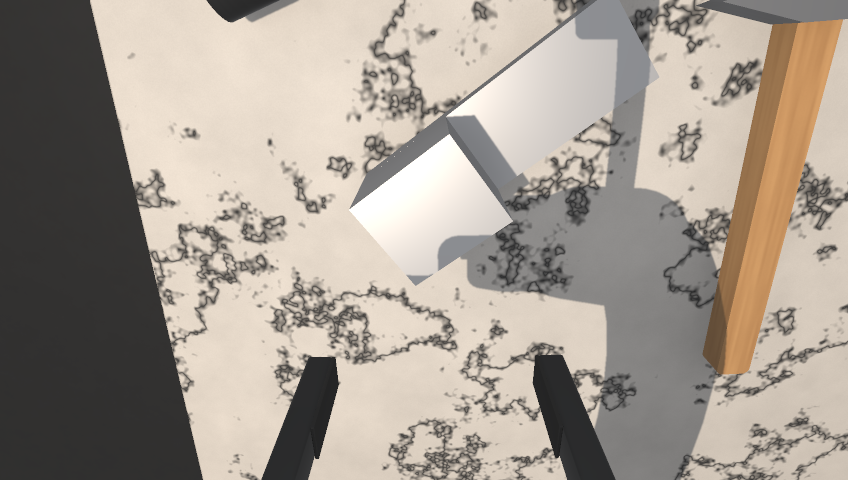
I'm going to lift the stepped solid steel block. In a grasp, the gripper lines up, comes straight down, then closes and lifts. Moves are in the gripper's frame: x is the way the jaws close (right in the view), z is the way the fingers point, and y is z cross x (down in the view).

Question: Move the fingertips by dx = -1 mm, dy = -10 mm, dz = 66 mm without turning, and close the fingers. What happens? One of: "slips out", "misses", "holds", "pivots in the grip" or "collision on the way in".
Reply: misses

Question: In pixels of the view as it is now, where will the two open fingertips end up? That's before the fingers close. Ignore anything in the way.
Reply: (358, 270) and (506, 268)

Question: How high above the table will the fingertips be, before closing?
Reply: 74 mm
